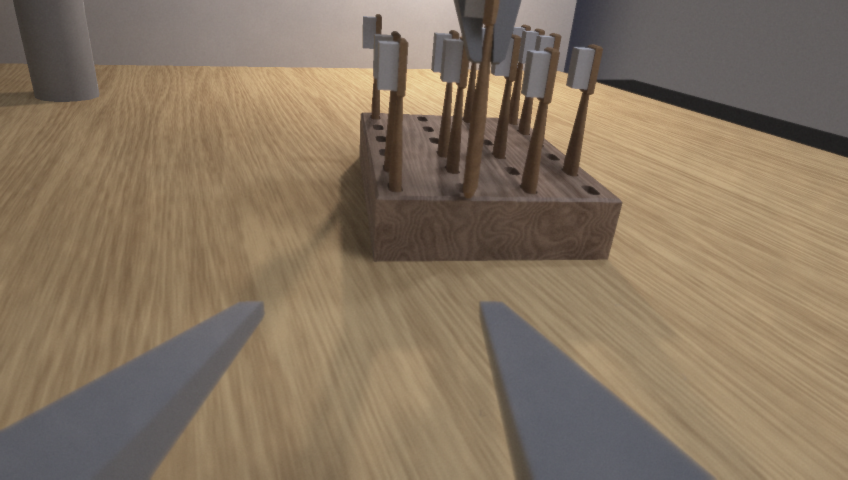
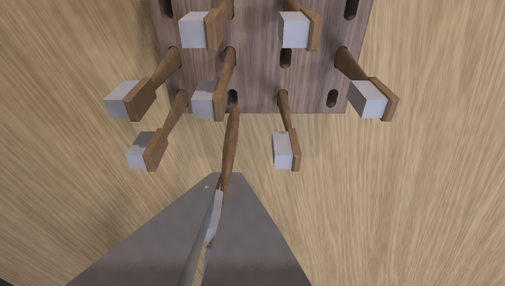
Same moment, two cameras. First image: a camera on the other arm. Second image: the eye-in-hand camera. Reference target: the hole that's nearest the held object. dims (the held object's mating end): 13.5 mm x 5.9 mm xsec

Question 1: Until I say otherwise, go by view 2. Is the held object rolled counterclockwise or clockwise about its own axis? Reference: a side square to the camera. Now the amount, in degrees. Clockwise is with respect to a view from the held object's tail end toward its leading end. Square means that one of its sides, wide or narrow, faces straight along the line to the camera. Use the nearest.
20° clockwise
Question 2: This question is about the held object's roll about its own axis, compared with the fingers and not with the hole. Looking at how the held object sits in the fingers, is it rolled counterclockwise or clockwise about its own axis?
clockwise
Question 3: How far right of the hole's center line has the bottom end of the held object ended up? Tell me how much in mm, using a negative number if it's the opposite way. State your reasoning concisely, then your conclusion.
Leading end at [234, 112], hole at [232, 98]
Gap along the axis ≈ 0.2 mm
Pushed straight in, it lands at [234, 111]
Its miss has a component of 3.5 px right
Scale that way ≈ 1.34 px/mm
Offset = 3.5 / 1.34 = 2.6 mm
So: 2.6
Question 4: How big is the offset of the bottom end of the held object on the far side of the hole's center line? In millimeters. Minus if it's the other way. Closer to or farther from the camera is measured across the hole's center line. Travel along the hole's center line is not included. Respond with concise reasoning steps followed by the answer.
View 2: leading end at [234, 112], hole at [232, 98]
View 1: leading end at [469, 195], hole at [463, 188]
Let g be the gap along the axis, d the offset away from view 2's camera, and s the offset to the right in view 2
s ≈ 2.6 mm
In view 2 it looks 9.7 mm out along the axis: 0.44 g + 0.9 d - 0.01 s = 9.7
In view 1 it looks -3.5 mm out along the axis: 0.94 g - 0.35 d + 0.03 s = -3.5
Solving: g = 0.2 mm, d = 10.7 mm
So: 10.7
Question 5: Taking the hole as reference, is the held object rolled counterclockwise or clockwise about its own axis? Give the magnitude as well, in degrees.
29° clockwise
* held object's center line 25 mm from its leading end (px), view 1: [474, 149]
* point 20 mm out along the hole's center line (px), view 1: [467, 152]
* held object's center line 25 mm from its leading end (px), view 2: [231, 129]
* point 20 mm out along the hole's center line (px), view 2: [230, 111]
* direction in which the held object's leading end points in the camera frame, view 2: [0.00, -0.59, 0.81]
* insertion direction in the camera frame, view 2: [0.00, -0.59, 0.81]
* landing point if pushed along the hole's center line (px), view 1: [469, 196]
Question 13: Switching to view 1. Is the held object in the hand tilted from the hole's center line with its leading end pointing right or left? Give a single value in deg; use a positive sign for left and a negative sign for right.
0
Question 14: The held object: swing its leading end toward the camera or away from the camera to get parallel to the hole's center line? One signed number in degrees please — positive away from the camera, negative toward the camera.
0
